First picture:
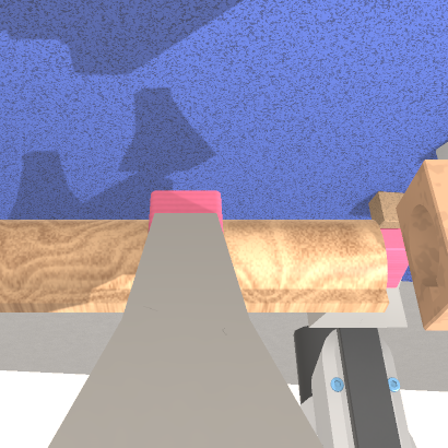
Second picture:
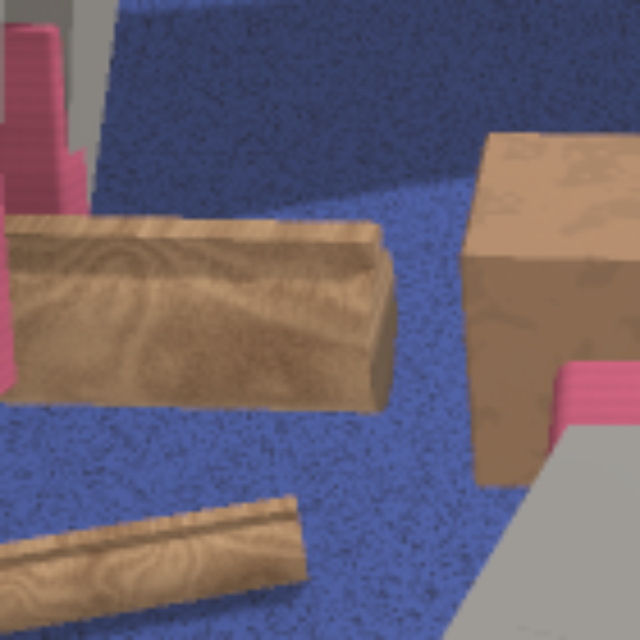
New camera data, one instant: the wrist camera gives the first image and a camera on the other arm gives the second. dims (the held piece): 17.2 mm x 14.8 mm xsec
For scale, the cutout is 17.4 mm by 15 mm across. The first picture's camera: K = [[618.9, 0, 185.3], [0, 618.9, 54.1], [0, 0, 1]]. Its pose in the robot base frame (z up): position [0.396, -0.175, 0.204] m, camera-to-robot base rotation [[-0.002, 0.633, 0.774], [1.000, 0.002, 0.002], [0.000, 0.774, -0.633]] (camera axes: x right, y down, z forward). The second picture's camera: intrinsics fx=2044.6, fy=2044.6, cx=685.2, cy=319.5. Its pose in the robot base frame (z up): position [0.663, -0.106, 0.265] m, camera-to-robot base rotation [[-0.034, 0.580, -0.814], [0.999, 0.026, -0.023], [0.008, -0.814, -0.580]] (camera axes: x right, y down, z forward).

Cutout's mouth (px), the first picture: (423, 245)
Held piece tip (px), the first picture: (375, 258)
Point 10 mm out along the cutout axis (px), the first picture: (370, 245)
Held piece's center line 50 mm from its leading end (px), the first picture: (120, 258)
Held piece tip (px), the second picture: (383, 330)
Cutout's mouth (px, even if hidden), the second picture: (479, 308)
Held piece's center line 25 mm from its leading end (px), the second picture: (106, 323)
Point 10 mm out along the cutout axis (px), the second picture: (371, 305)
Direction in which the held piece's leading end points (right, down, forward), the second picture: [1.00, 0.02, -0.02]
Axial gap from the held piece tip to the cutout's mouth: 8 mm
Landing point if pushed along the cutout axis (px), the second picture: (473, 332)
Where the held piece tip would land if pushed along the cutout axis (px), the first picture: (416, 258)
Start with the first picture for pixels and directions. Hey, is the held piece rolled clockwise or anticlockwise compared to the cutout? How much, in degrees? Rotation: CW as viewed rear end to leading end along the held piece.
Anticlockwise, 7 deg
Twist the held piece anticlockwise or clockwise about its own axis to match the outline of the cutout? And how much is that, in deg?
Clockwise, 7 deg
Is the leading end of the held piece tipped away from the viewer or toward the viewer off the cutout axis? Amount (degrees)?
0 deg
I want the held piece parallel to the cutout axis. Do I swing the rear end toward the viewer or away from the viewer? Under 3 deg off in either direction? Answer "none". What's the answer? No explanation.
none
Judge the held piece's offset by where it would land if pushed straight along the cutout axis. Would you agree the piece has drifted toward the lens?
No
